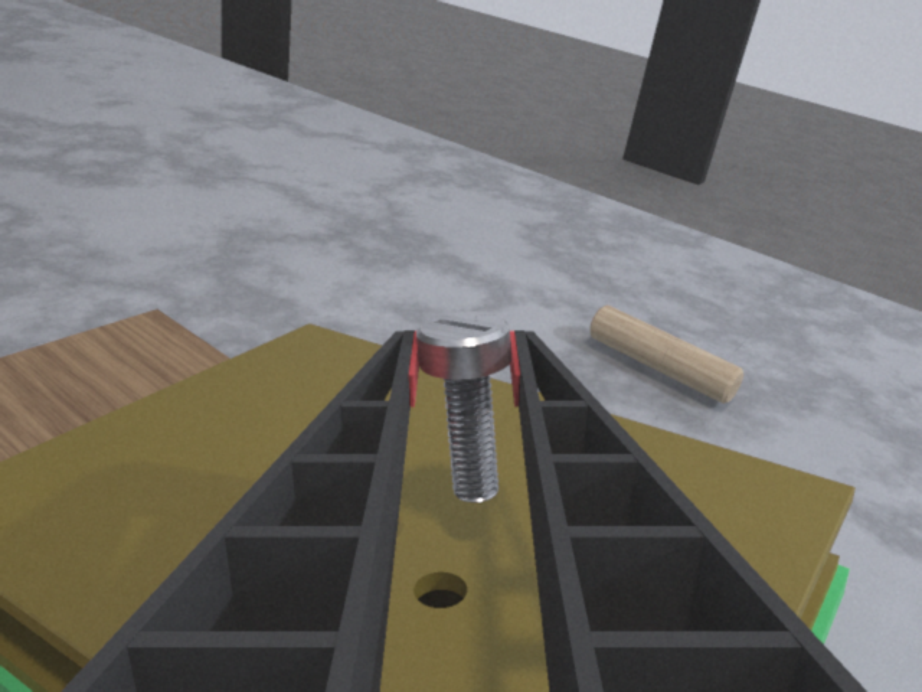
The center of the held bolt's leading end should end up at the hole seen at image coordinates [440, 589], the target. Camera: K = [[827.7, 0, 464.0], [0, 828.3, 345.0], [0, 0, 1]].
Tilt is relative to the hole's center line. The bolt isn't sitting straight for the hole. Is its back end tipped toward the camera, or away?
Away
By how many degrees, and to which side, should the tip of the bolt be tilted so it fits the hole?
4° to the left
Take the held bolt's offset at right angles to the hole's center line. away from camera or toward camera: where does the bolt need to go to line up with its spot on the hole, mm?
toward camera, 12.3 mm
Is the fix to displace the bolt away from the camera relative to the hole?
No
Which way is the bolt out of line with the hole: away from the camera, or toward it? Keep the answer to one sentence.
It is out of line away from the camera.
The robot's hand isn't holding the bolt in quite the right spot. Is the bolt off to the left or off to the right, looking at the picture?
It's off to the right.
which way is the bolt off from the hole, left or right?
right
